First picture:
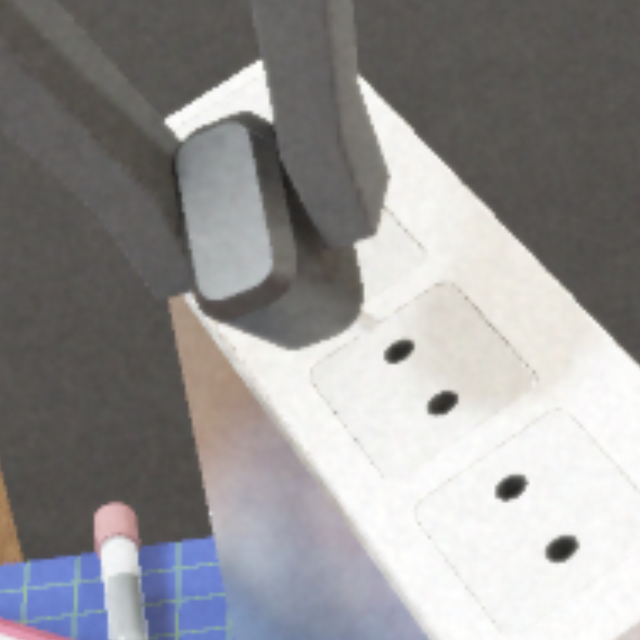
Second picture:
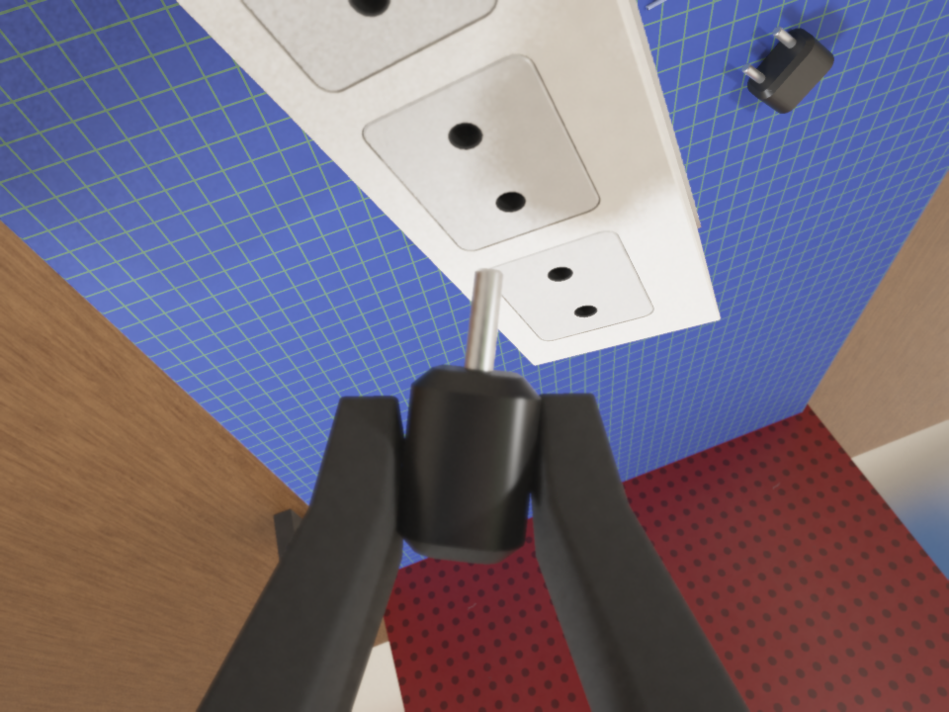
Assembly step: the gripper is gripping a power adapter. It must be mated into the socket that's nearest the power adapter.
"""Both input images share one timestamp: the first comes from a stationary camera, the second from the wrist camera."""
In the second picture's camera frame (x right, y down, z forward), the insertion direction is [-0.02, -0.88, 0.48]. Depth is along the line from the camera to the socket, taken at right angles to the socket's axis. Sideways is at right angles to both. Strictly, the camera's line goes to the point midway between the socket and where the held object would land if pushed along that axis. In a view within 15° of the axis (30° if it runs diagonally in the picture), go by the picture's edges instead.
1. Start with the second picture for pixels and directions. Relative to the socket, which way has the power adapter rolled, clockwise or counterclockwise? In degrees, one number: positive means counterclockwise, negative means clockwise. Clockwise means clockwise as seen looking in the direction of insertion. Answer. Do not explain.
-28.0
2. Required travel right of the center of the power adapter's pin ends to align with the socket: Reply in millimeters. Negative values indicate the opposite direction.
0.9
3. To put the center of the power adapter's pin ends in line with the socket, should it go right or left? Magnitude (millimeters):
0.9 mm right
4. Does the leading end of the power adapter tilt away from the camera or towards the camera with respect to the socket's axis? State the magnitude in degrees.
28.0° towards
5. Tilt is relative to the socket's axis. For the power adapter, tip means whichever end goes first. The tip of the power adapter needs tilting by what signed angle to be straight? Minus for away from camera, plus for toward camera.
-28.0°
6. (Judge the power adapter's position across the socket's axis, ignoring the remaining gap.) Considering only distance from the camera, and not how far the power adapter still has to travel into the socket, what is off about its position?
It is too close to the camera
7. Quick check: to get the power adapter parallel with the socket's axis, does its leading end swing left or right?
Left
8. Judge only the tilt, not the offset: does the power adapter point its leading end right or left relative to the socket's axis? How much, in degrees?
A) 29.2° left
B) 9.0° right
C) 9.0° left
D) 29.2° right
B
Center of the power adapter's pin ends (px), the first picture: (357, 276)
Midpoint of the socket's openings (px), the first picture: (420, 376)
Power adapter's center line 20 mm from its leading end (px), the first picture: (296, 246)
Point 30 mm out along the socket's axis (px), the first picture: (350, 261)
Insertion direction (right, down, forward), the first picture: [0.30, 0.67, 0.68]
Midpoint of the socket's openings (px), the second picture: (489, 171)
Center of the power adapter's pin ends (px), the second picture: (489, 277)
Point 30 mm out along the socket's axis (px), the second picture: (496, 306)
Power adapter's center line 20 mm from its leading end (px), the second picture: (475, 398)
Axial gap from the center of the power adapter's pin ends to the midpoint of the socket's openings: 25.3 mm
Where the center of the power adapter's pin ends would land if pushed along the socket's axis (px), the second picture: (484, 165)
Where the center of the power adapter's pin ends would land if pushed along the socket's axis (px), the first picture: (415, 372)
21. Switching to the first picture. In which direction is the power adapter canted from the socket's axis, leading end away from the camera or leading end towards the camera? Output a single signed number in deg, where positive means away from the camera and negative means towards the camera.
23.9
